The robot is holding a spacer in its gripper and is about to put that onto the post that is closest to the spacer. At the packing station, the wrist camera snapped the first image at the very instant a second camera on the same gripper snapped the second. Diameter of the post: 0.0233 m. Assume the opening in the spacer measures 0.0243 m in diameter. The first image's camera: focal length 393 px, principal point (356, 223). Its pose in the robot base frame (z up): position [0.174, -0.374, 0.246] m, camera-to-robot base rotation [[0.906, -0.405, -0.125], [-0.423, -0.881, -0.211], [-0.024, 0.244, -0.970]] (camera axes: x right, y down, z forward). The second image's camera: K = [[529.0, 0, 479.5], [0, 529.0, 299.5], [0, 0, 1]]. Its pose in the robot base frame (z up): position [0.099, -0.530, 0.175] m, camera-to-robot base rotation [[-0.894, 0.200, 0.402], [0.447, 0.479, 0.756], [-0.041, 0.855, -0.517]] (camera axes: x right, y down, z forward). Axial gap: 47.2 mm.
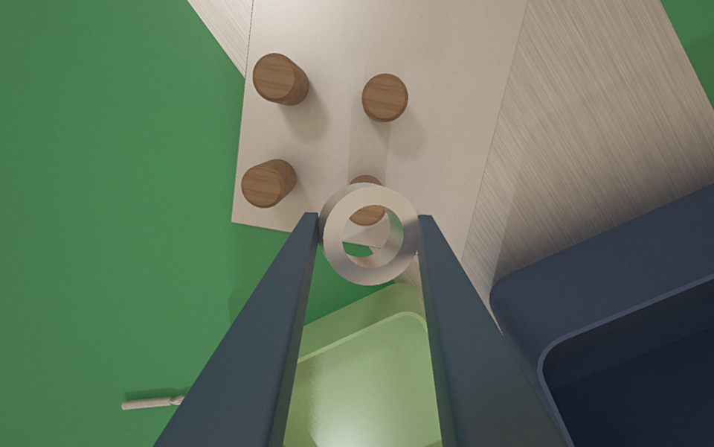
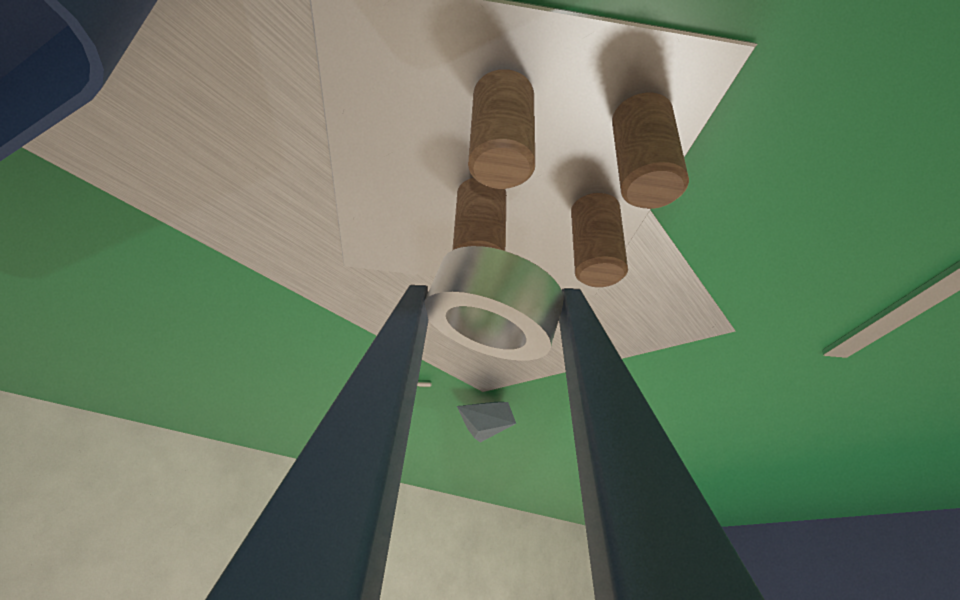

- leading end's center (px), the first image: (362, 228)
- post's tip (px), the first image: (365, 205)
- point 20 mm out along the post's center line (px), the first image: (364, 214)
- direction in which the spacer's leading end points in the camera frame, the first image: [-0.26, -0.19, 0.95]
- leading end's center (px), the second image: (501, 285)
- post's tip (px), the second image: (501, 169)
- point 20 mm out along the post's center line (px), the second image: (500, 214)
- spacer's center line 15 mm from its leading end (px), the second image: (485, 328)
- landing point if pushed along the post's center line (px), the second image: (504, 169)
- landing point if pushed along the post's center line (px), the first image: (363, 205)
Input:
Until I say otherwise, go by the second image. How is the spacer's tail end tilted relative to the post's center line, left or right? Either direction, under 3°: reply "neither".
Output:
left
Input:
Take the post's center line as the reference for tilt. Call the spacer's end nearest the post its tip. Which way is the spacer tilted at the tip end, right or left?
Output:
Right
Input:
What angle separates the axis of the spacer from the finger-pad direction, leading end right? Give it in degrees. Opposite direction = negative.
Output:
17
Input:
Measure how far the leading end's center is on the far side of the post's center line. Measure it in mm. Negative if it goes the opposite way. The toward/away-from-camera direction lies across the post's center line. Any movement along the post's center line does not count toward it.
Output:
0
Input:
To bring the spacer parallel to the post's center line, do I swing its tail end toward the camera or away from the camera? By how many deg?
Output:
toward, 3°
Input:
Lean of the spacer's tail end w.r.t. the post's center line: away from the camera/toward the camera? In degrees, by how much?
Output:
away, 3°
